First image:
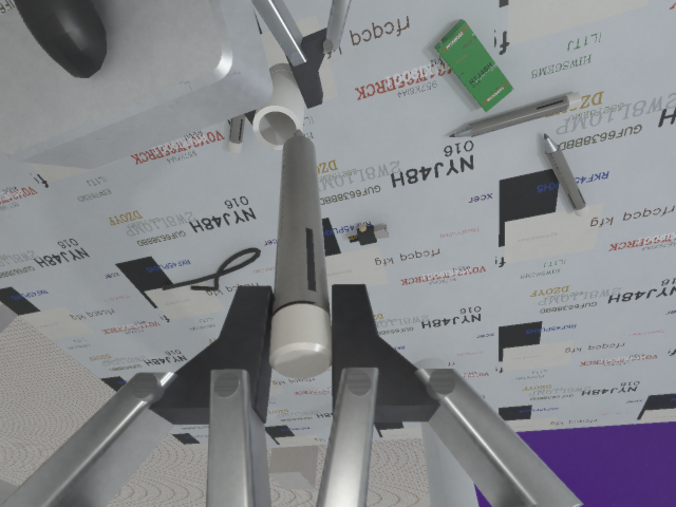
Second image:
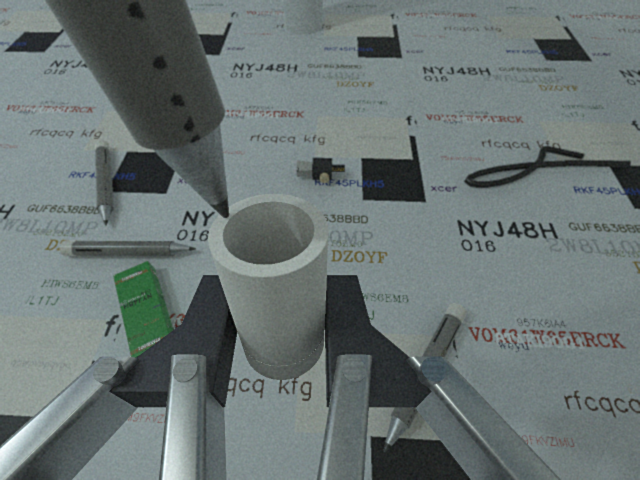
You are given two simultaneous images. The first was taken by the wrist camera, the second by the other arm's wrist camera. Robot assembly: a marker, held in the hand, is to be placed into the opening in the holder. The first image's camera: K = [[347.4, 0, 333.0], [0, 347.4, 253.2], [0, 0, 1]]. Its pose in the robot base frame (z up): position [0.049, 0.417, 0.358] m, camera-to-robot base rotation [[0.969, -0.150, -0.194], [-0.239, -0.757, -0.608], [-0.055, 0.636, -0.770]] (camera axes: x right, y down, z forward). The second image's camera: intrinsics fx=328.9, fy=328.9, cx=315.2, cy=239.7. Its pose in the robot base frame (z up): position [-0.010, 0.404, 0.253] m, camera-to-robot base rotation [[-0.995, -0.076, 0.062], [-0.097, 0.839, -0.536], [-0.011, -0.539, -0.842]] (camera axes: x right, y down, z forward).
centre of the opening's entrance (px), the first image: (277, 129)
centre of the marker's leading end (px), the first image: (298, 130)
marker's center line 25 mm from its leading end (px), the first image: (299, 156)
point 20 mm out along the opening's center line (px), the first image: (273, 155)
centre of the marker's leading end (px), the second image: (225, 215)
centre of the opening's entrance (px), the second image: (269, 230)
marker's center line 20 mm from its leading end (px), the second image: (181, 124)
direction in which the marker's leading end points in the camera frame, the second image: [0.12, 0.62, 0.78]
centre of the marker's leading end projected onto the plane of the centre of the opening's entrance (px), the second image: (226, 216)
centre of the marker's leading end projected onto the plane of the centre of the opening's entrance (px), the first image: (298, 130)
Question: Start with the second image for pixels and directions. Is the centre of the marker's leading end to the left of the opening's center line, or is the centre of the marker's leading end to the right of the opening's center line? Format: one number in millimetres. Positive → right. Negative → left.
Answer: -7
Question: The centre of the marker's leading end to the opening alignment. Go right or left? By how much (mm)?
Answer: right, 7 mm
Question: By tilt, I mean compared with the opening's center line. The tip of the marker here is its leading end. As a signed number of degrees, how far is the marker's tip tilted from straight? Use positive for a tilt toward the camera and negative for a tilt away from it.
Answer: -4.3°
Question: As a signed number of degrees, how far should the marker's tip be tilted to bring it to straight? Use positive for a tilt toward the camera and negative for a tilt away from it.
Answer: +4.3°
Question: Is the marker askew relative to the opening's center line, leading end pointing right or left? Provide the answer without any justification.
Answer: right
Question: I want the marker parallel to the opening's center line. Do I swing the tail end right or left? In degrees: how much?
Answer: right, 8.3°
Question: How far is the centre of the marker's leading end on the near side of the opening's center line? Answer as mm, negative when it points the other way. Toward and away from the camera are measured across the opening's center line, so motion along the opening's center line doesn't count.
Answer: -6
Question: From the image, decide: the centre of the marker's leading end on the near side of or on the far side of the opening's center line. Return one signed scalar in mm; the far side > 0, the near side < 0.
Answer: 6
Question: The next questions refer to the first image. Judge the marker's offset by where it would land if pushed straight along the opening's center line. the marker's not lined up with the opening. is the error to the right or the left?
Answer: to the right
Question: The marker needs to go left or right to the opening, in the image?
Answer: Left
